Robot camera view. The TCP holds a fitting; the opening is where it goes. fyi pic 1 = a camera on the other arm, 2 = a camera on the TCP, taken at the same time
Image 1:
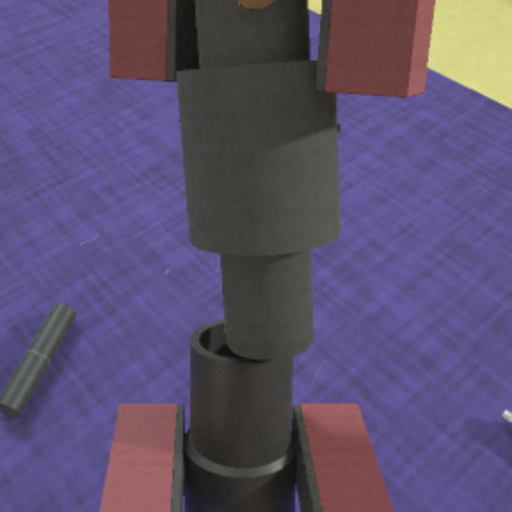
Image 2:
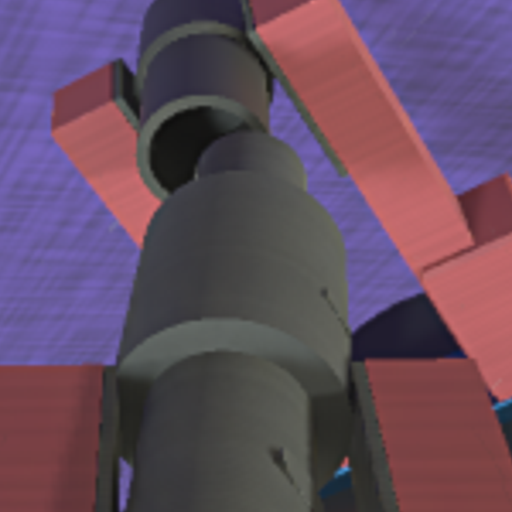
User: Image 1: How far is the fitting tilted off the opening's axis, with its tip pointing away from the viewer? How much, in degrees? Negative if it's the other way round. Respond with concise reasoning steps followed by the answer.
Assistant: If it were straight, the fitting would be seen about 65° from end-on
It's seen about 67° from end-on
Its rear end leans 67 - 65 = 2° away from the viewer, so its tip points toward the viewer
Answer: -2
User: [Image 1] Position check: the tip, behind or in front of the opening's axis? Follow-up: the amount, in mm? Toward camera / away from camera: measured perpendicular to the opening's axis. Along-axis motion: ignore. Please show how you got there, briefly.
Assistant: Image 1: tip at (269, 342), opening at (241, 339)
Image 2: tip at (251, 176), opening at (204, 156)
Let g be the gap along the axis, d the offset away from image 1's camera, and s the offset to the right in image 1
s ≈ 5.6 mm
In image 1 it looks -0.4 mm out along the axis: 0.91 g + 0.42 d - 0.01 s = -0.4
In image 2 it looks 3.1 mm out along the axis: 0.51 g - 0.78 d - 0.36 s = 3.1
Solving: g = 2.0 mm, d = -5.2 mm
Answer: In front, 5.2 mm
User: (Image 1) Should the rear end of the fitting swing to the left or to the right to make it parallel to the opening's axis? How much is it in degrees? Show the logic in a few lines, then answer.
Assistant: Tip at (269, 342)
50 mm back along its center line: (255, 82)
If it were straight, that would be at (276, 81)
The difference has a component of 21.2 px to the left
At about 5.64 px/mm, that's 21.2 / 5.64 = 3.8 mm
Its rear end leans asin(3.8 / 50) = 4° that way, so its tip points to the right
Answer: Right, 4°
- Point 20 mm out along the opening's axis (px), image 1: (243, 246)
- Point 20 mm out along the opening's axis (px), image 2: (203, 229)
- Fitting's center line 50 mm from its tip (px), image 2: (230, 403)
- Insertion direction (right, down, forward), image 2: [0.03, -0.36, 0.93]
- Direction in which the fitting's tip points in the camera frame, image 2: [0.11, -0.36, 0.93]
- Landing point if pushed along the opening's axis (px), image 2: (250, 169)
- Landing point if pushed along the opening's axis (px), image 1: (269, 351)
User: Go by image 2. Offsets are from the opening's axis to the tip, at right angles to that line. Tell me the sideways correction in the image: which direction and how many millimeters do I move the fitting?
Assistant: Left, 7.2 mm
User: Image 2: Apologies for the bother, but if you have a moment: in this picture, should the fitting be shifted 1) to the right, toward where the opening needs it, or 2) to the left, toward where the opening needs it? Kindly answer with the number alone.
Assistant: 2
